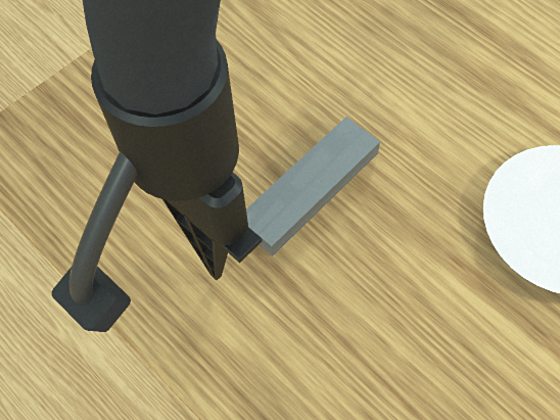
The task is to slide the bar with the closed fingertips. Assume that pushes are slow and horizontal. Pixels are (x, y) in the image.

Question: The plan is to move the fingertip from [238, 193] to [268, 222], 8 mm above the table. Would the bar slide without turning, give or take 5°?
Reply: No
